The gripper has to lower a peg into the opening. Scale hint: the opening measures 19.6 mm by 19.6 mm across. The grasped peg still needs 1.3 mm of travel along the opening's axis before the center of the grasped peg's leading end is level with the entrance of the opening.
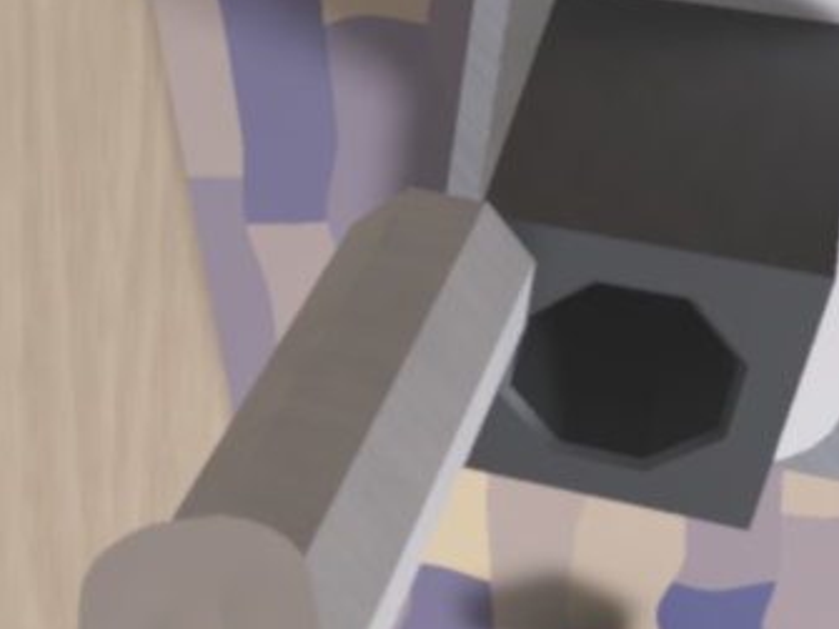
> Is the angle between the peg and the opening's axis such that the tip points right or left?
right

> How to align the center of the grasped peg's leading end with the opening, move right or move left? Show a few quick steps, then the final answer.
Tip at (437, 275), opening at (619, 379)
Gap along the axis ≈ 1.3 mm
Pushed straight in, it lands at (440, 266)
Its miss has a component of 203.5 px left
Scale that way ≈ 11.01 px/mm
Offset = 203.5 / 11.01 = 18.5 mm
Answer: right

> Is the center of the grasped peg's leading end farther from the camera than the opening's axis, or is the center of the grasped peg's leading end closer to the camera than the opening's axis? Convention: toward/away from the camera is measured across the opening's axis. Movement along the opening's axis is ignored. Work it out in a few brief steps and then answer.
Tip at (437, 275), opening at (619, 379)
Gap along the axis ≈ 1.3 mm
Pushed straight in, it lands at (440, 266)
Its miss has a component of 64.0 px closer to the camera
Scale that way ≈ 8.64 px/mm
Offset = 64.0 / 8.64 = 7.4 mm
Answer: closer

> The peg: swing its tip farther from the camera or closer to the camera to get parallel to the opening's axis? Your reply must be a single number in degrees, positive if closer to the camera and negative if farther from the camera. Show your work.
Tip at (437, 275)
30 mm back along its center line: (338, 465)
If it were straight, that would be at (358, 490)
The difference has a component of 17.1 px closer to the camera
At about 8.97 px/mm, that's 17.1 / 8.97 = 1.9 mm
Its tail end leans asin(1.9 / 30) = 4° that way, so its tip points farther from the camera
Answer: 4
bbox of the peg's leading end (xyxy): [346, 189, 533, 356]
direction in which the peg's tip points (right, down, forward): [0.41, -0.61, 0.68]
